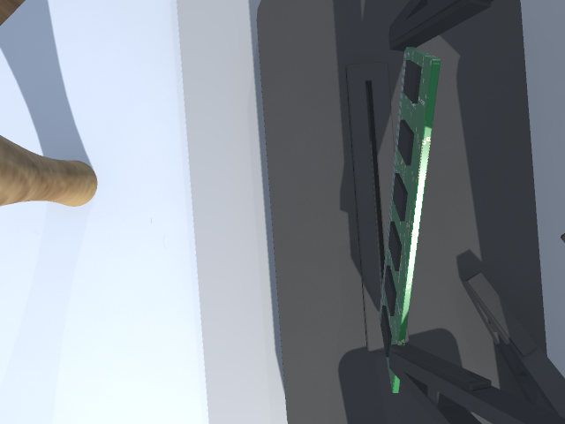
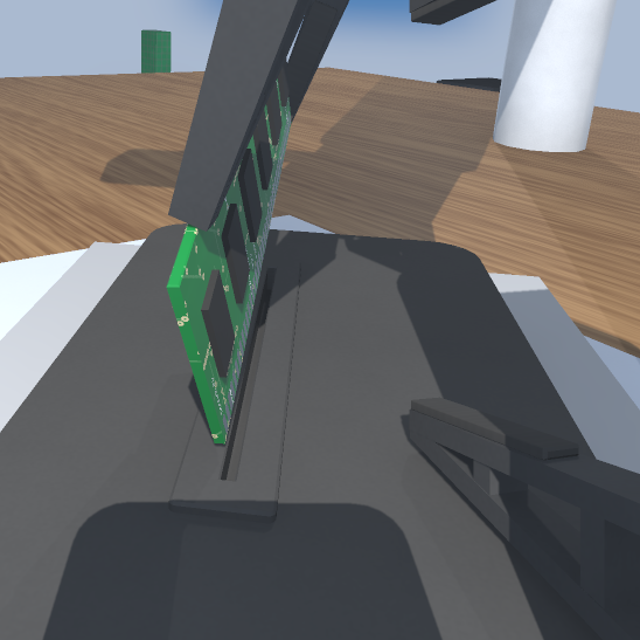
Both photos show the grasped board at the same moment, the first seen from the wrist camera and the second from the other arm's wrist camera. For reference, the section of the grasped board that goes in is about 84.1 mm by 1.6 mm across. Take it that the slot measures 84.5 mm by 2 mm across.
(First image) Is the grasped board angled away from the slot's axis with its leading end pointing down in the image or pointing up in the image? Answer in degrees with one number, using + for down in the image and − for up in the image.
-24

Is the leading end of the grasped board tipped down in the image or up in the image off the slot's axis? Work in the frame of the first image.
up

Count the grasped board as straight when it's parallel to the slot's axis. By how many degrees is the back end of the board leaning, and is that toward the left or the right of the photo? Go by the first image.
7°, toward the left.

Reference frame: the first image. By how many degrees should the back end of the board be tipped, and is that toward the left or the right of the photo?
7°, toward the right.

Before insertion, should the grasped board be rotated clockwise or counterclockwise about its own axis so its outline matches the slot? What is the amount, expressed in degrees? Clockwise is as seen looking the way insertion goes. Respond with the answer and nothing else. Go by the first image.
counterclockwise, 4°

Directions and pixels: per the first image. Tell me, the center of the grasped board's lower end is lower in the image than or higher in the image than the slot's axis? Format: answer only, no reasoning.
higher
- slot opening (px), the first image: (378, 206)
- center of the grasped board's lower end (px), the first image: (393, 199)
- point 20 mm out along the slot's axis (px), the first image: (394, 206)
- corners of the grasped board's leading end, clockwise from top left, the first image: (403, 54), (410, 54), (384, 311), (379, 311)
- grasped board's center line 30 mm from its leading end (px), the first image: (410, 249)
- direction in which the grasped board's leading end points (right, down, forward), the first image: [0.09, -0.41, 0.91]
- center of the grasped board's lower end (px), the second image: (261, 246)
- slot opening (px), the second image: (256, 343)
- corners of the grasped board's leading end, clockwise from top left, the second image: (283, 126), (290, 126), (227, 432), (217, 432)
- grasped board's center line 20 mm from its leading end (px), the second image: (246, 159)
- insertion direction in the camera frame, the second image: [-0.04, 0.95, 0.31]
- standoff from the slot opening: 19 mm
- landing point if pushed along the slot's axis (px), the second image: (256, 338)
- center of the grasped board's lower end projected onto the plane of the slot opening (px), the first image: (377, 200)

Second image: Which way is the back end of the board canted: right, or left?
It's canted left.

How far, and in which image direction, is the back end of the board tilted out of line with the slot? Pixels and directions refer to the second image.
10° to the left
